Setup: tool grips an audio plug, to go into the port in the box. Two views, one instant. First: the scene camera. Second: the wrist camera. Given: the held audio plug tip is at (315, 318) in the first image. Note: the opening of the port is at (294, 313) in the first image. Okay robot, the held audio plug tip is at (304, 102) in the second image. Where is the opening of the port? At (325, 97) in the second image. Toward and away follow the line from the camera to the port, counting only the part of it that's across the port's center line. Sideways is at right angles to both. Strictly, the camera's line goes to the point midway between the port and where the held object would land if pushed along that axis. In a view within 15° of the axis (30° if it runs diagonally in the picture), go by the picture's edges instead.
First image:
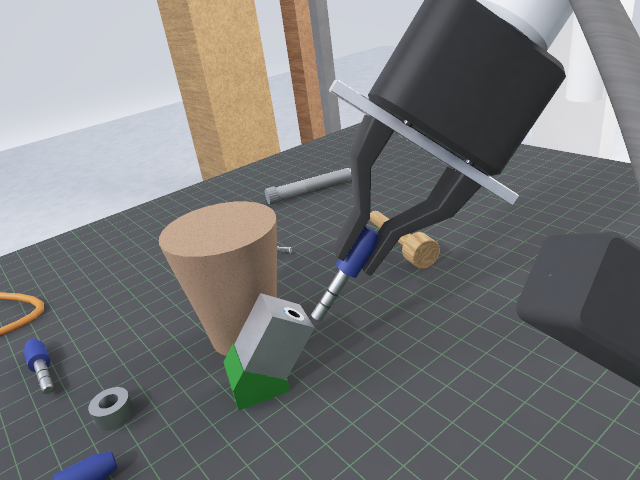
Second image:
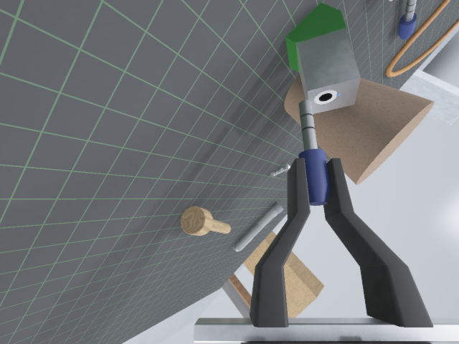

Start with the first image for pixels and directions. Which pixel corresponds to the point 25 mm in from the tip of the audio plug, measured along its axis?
(340, 278)
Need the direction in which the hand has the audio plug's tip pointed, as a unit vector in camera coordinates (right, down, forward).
[-0.51, 0.83, 0.20]
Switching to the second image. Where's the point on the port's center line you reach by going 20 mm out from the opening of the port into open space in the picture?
(333, 130)
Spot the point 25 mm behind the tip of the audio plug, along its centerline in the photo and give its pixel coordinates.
(310, 145)
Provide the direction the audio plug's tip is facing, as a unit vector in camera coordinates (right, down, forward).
[0.00, -0.93, 0.36]
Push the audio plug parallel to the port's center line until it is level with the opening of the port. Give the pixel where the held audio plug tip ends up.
(303, 99)
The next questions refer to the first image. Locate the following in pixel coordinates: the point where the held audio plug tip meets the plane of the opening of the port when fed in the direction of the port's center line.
(313, 322)
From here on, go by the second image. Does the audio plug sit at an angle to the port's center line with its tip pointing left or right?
Right
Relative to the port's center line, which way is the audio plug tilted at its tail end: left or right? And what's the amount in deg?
4 deg left
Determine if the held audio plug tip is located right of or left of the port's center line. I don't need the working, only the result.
Left
